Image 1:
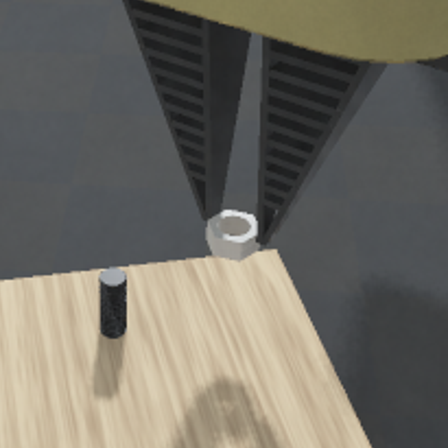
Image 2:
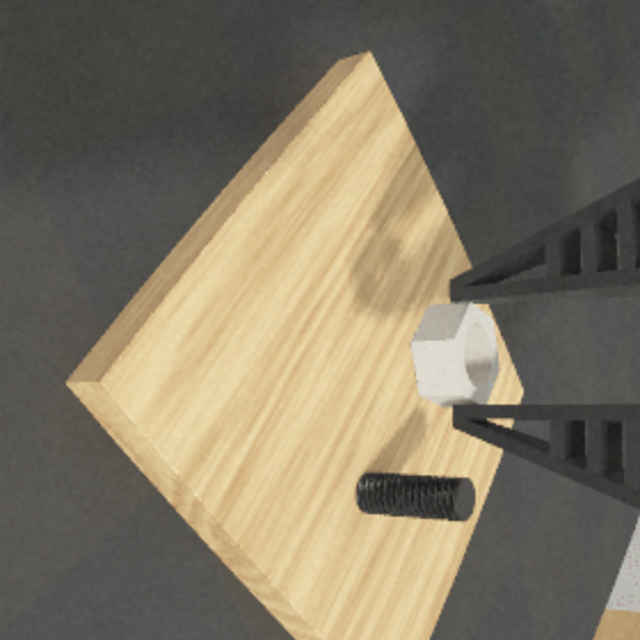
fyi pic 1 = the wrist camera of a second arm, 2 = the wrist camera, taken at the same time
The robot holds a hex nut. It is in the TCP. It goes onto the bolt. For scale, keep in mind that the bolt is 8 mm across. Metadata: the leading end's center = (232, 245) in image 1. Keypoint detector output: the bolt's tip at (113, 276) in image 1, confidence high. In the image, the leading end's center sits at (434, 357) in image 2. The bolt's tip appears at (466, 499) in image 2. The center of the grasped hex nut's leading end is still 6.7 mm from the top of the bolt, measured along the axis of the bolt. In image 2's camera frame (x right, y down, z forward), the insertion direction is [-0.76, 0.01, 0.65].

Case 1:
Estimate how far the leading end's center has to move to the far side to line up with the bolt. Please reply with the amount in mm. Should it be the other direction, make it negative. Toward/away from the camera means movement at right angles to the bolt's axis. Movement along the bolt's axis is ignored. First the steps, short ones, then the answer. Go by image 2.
Image 2: leading end at (434, 357), bolt at (466, 499)
Image 1: leading end at (232, 245), bolt at (113, 276)
Let g be the gap along the axis, d the offset away from image 2's camera, and s the offset downward in image 2
s ≈ -21.8 mm
In image 2 it looks -5.7 mm out along the axis: 0.9 g + 0.44 d + 0.04 s = -5.7
In image 1 it looks 8.5 mm out along the axis: 0.75 g - 0.51 d + 0.42 s = 8.5
Solving: g = 6.7 mm, d = -24.7 mm
So: +24.7
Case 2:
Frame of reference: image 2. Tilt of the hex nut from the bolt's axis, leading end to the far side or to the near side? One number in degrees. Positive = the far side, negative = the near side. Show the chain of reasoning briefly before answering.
If it were straight, the hex nut would be seen about 61° from end-on
It's seen about 61° from end-on
Its rear end leans 61 - 61 = 0°
So: 0
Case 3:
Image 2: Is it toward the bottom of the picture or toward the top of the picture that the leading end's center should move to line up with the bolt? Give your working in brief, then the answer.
Leading end at (434, 357), bolt at (466, 499)
Gap along the axis ≈ 6.7 mm
Pushed straight on, it lands at (394, 358)
Its miss has a component of 138.8 px toward the top of the picture
Scale that way ≈ 6.37 px/mm
Offset = 138.8 / 6.37 = 21.8 mm
So: Down
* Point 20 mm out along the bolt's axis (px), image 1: (112, 219)
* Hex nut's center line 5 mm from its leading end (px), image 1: (233, 231)
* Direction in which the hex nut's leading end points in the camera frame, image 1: [0.03, 0.77, 0.64]
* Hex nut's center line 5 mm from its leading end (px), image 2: (466, 355)
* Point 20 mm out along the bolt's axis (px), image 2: (577, 506)
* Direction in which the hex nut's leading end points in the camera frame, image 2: [-0.76, 0.01, 0.65]
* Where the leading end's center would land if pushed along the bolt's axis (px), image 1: (230, 263)
